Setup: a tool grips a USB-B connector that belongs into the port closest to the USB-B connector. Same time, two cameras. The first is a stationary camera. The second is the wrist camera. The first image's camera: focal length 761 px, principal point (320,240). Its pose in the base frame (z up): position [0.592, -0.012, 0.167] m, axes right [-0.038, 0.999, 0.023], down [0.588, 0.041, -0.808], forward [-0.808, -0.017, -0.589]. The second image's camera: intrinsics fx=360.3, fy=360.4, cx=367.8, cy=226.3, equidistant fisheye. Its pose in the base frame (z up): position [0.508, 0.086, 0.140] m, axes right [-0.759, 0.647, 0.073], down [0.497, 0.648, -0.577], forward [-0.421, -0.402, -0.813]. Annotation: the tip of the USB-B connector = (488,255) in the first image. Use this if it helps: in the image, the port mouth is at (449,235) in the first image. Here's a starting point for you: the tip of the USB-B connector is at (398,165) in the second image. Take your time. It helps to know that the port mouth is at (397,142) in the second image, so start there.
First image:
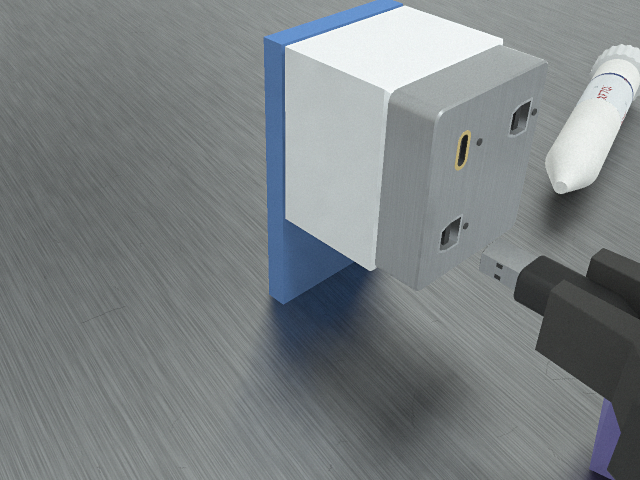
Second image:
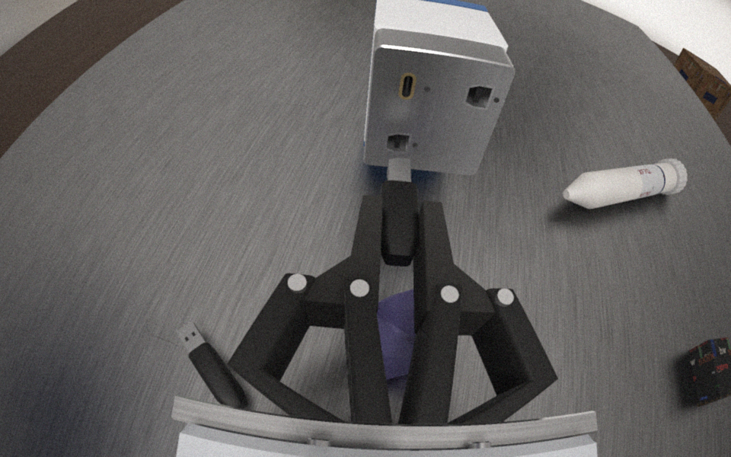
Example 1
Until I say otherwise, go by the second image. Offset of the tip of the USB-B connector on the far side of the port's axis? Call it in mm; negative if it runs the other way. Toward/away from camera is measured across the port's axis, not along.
0.1
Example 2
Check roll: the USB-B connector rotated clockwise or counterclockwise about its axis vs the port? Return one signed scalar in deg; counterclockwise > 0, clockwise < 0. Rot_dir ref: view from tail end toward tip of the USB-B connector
0.0
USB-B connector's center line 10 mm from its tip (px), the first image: (521,273)
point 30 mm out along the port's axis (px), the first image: (547,288)
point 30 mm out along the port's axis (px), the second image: (397,203)
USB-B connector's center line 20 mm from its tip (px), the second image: (398,208)
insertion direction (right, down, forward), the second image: [0.05, -0.81, 0.58]
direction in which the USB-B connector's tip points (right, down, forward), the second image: [0.05, -0.81, 0.58]
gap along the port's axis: 12.2 mm
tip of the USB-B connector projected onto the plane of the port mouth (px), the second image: (398,143)
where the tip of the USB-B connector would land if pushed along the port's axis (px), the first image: (450,235)
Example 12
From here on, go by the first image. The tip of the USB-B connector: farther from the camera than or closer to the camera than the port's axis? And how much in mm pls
0.2 mm farther
